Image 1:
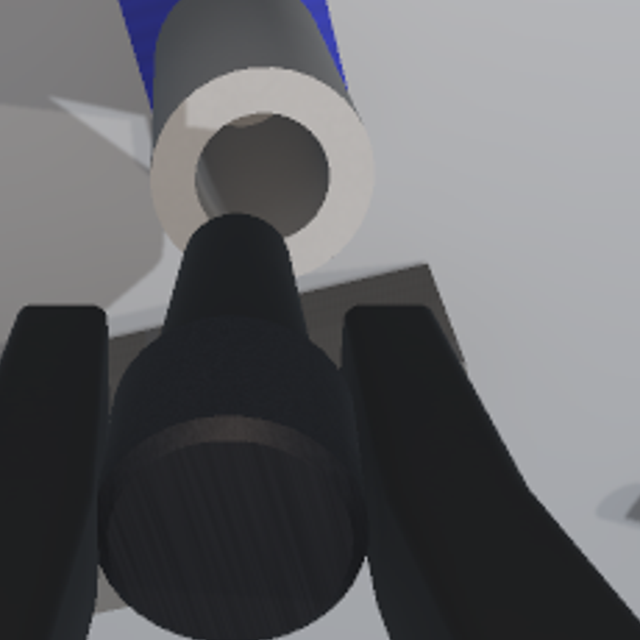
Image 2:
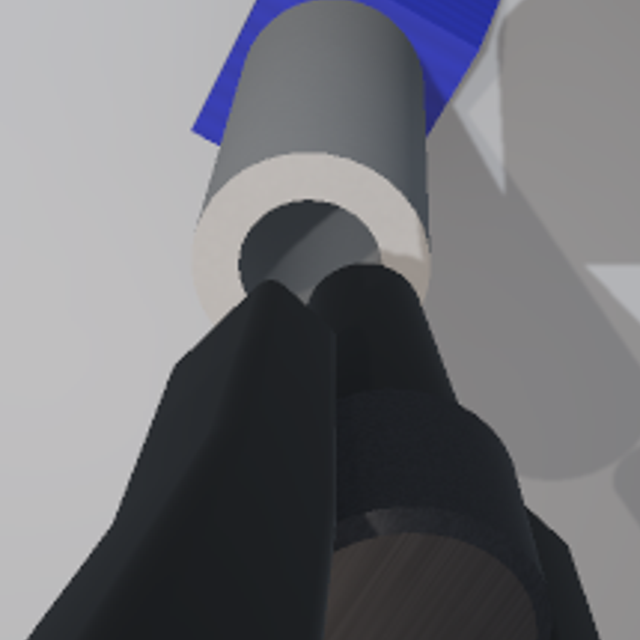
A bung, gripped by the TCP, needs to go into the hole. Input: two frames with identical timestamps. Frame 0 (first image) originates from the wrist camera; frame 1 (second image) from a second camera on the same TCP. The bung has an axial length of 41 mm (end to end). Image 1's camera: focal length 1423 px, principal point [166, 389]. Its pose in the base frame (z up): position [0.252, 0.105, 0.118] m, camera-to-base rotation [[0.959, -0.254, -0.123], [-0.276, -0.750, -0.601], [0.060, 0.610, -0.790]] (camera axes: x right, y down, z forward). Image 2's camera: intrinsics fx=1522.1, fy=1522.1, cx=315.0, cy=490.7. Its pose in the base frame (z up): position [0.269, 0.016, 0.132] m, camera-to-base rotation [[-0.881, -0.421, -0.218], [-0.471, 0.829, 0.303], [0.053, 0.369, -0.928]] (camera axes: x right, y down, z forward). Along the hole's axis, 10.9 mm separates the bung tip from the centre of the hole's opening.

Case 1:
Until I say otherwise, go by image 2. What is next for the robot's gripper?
Swing the bung's tail end 4.4° left, pivoting on its tip. Move the bung 0.0046 m left and 0.0012 m to the far side. Then push it straight in.
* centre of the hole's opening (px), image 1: [262, 179]
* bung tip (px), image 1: [236, 263]
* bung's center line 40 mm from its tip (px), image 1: [229, 534]
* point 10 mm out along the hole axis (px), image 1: [269, 215]
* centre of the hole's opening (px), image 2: [310, 267]
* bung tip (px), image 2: [363, 316]
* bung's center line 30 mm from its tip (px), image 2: [390, 531]
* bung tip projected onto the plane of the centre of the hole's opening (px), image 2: [366, 259]
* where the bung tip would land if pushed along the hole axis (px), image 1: [231, 220]
